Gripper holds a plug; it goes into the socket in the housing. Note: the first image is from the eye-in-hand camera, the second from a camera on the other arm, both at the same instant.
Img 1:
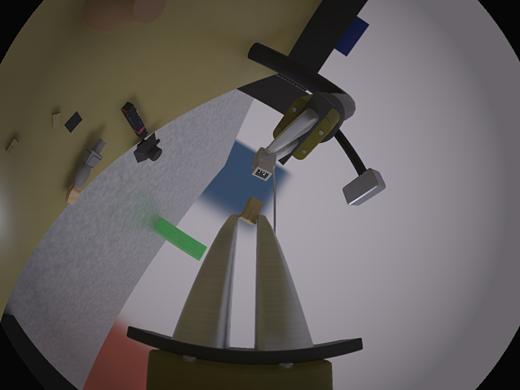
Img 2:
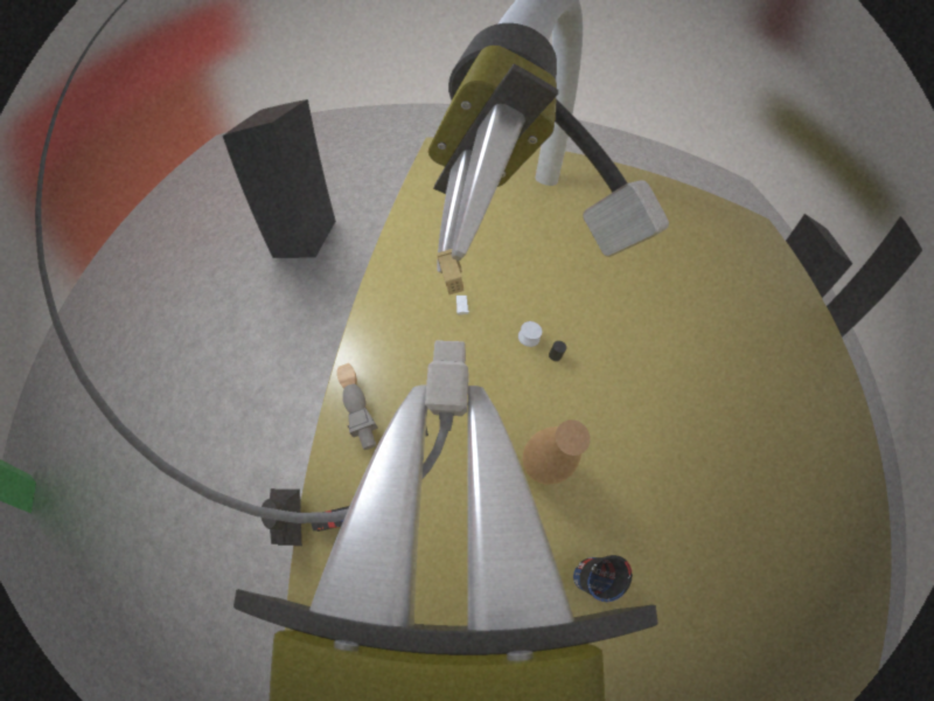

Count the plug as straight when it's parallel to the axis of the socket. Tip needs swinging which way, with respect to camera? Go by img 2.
Away from the camera.

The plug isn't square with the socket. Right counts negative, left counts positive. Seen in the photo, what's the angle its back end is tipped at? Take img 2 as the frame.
17°

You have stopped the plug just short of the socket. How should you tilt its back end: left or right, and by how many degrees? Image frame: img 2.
Right, 17°

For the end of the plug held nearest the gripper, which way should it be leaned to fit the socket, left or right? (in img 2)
right
